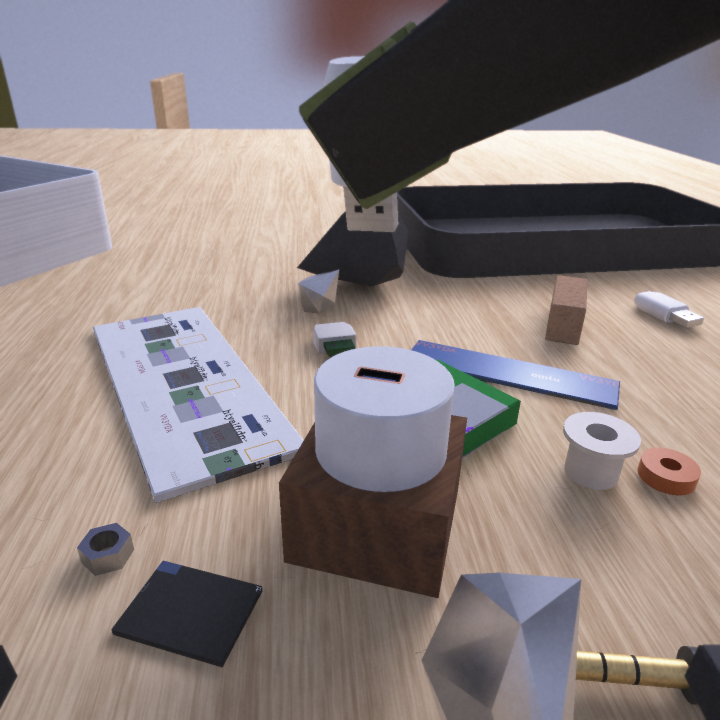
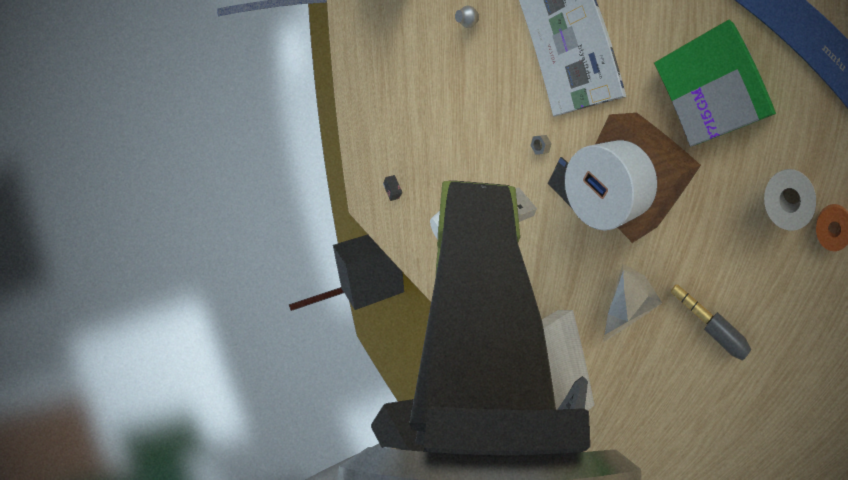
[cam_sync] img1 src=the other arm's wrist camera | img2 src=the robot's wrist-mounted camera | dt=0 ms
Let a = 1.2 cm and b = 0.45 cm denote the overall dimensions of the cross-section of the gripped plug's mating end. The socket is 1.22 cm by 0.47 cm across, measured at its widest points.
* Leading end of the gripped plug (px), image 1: (372, 227)
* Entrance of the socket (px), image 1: (379, 375)
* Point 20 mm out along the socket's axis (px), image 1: (382, 309)
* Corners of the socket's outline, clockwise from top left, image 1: (360, 368), (402, 374), (399, 382), (356, 376)
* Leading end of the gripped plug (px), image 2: (526, 201)
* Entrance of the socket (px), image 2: (595, 184)
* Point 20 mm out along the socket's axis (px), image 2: (568, 193)
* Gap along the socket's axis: 42.0 mm
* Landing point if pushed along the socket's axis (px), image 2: (590, 181)
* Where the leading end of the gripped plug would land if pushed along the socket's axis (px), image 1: (368, 374)
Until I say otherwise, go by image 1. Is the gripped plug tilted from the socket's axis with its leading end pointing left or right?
Right
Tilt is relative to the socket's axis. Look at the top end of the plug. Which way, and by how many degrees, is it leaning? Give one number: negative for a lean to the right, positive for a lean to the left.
+5.4°
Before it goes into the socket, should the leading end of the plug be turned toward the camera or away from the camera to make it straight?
toward
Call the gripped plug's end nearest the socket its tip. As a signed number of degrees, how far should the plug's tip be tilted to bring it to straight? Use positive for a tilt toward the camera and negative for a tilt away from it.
+8.4°
